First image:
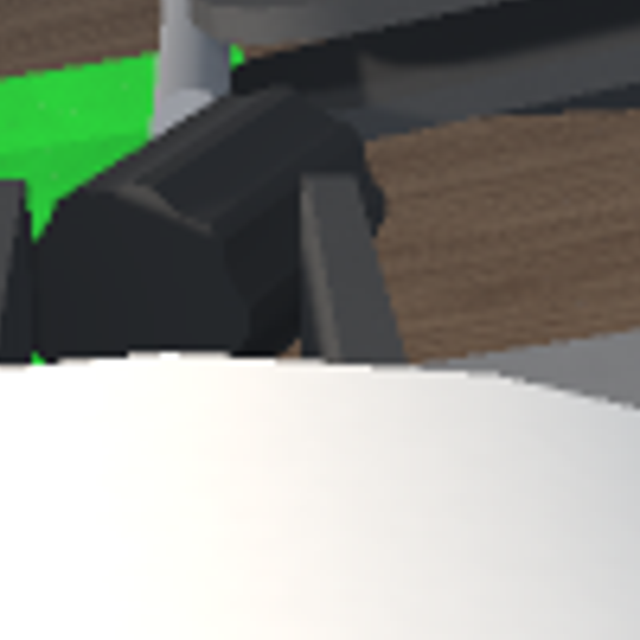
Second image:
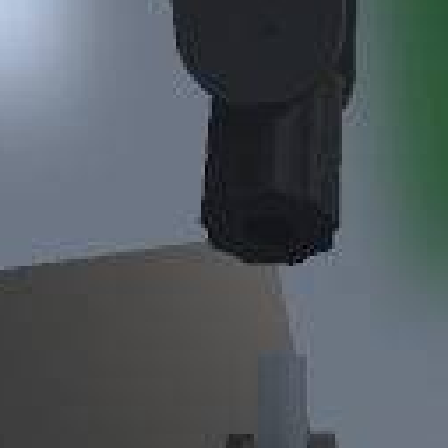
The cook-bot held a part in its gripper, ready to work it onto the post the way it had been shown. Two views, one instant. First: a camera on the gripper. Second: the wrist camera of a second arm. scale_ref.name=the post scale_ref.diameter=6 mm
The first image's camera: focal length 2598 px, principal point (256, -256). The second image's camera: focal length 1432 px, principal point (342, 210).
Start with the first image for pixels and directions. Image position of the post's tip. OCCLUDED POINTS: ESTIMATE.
(191, 128)
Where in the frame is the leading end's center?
(280, 197)
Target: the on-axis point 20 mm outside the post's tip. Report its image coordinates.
(186, 221)
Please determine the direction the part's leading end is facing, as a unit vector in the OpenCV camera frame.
[0.42, -0.15, 0.90]
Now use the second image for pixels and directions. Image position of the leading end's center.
(269, 230)
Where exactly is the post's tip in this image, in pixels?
(280, 356)
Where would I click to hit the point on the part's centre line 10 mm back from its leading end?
(273, 160)
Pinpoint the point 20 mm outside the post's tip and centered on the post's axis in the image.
(280, 189)
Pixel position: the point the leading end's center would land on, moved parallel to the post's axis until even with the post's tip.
(270, 352)
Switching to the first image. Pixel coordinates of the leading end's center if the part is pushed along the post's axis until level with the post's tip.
(276, 133)
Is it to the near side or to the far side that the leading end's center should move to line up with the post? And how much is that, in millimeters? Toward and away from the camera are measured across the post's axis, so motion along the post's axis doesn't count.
0.4 mm to the near side
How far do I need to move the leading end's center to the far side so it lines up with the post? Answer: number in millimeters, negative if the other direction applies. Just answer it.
-0.4
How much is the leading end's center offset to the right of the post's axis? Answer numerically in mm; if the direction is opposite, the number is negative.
6.3
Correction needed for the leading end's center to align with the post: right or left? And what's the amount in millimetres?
6.3 mm left
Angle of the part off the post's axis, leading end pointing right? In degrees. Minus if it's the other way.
25
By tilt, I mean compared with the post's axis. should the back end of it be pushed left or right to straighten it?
right
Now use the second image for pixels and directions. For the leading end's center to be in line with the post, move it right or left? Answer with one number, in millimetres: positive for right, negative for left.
1.2
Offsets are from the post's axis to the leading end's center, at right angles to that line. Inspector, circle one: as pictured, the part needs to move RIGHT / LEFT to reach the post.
Right
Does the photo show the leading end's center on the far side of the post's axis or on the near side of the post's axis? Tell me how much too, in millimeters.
6.2 mm to the near side
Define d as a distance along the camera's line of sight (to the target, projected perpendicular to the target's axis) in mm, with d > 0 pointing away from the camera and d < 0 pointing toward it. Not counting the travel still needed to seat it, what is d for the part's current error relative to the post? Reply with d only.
-6.2
